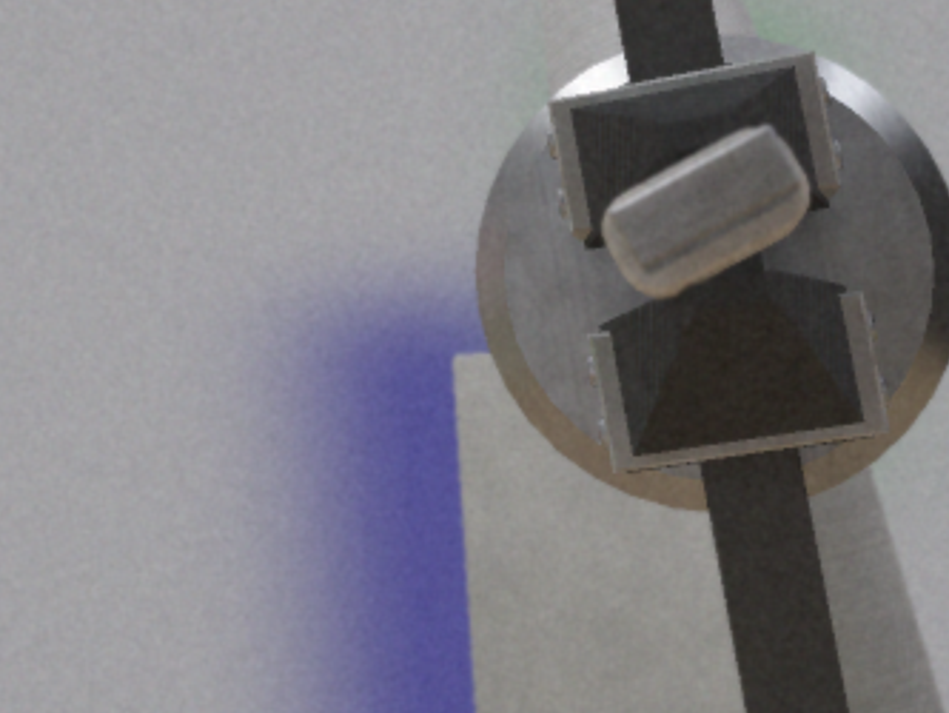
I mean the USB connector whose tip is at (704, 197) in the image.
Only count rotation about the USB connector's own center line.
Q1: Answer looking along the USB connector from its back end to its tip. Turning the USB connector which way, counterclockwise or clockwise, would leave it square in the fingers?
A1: counterclockwise
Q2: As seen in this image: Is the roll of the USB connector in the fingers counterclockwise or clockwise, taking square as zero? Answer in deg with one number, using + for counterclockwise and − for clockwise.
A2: 19
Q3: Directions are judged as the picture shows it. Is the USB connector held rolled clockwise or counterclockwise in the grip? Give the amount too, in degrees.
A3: counterclockwise, 19°
